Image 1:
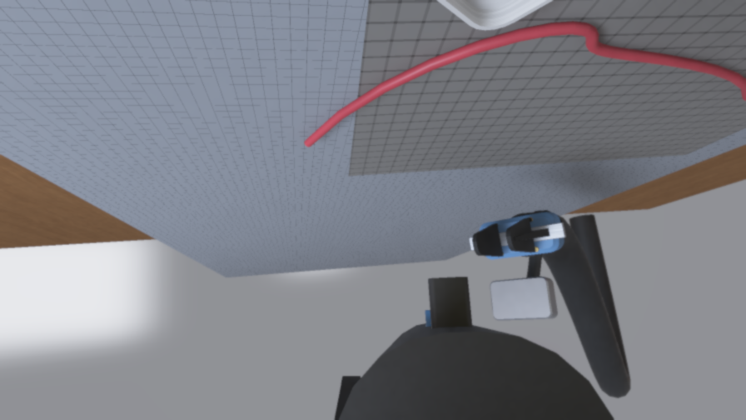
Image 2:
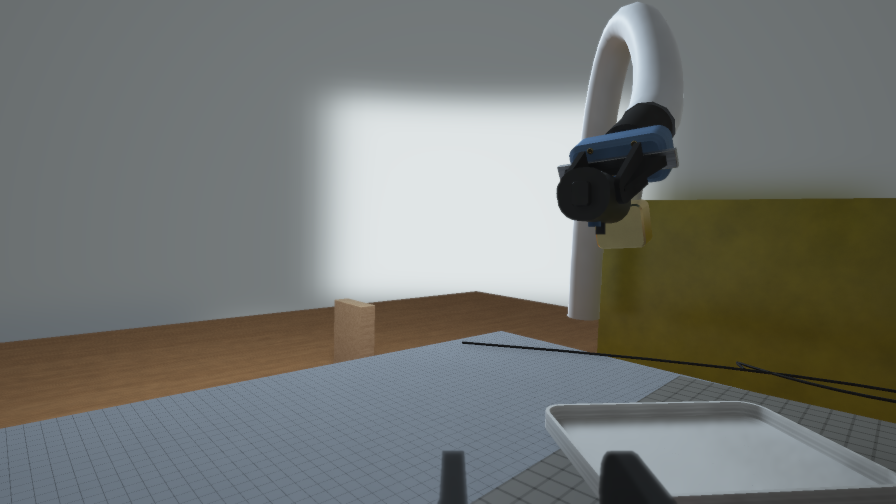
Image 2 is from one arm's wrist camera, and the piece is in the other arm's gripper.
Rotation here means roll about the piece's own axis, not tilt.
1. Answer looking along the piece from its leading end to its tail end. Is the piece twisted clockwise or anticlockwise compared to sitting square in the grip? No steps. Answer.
Clockwise

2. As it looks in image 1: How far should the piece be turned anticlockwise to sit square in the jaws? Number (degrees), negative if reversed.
-2

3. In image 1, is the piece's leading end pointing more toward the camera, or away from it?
Away

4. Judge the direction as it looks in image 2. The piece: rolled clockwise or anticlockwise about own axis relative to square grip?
Clockwise
